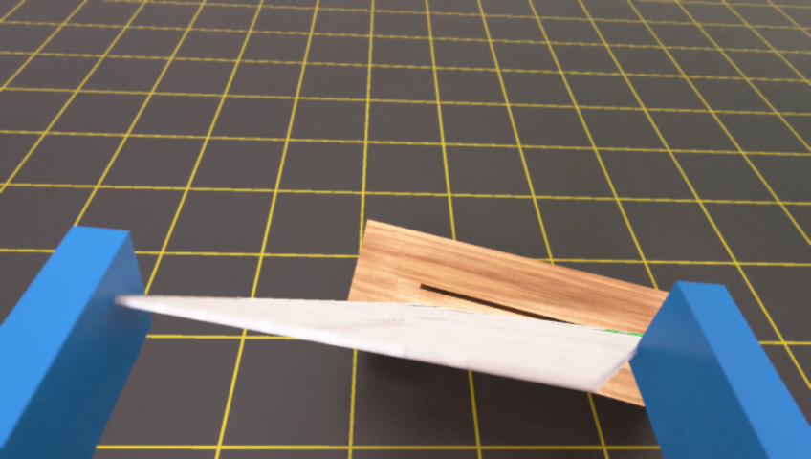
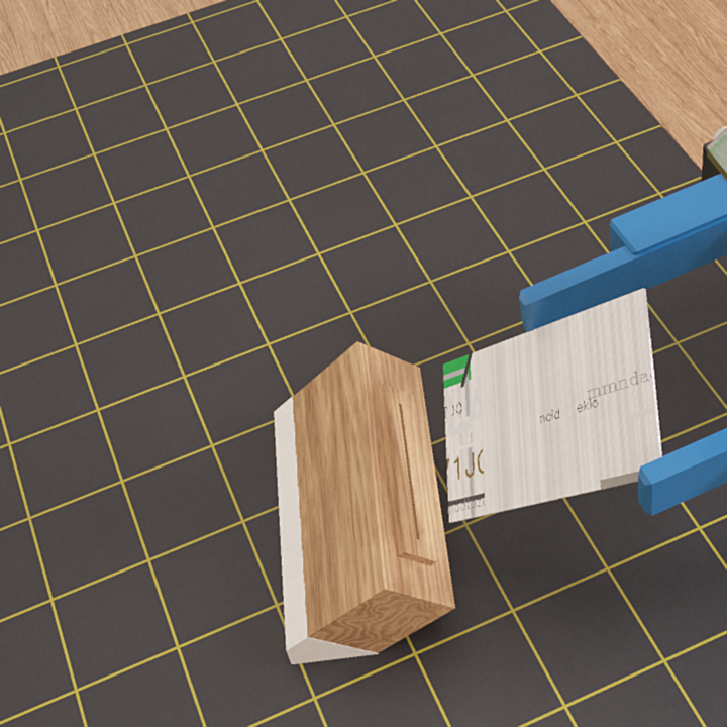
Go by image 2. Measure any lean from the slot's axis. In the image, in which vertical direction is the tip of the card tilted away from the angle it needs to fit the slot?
Up

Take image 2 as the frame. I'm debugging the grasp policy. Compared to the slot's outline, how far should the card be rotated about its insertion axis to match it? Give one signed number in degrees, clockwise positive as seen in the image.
8.4°

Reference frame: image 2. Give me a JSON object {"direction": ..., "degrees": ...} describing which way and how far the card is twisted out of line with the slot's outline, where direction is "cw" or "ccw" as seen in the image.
{"direction": "ccw", "degrees": 8.4}

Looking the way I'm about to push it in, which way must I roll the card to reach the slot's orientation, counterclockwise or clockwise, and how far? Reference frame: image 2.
Clockwise, 8.4°.

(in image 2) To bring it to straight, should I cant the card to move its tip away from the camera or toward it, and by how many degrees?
Tip toward the camera, 12.0°
